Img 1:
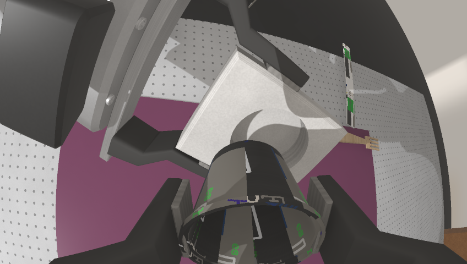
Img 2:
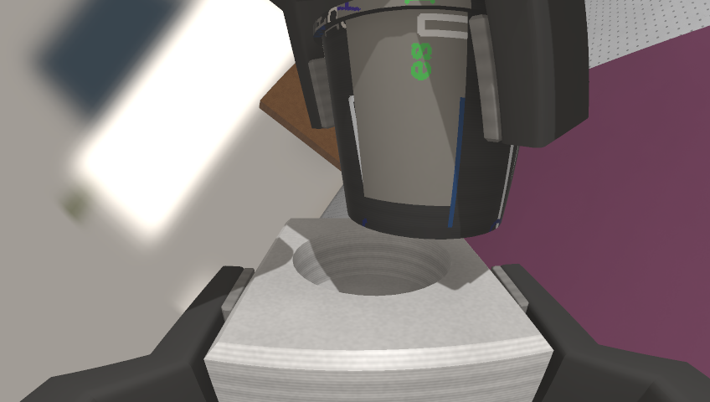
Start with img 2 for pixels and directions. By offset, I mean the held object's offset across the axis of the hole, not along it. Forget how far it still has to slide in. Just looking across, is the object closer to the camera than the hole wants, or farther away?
closer
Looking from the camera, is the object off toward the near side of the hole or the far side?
Near side
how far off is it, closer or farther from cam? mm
closer, 4 mm
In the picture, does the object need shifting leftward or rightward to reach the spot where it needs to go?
It needs shifting leftward.
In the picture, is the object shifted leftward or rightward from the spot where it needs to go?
It's shifted rightward.
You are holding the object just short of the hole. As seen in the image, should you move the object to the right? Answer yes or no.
No
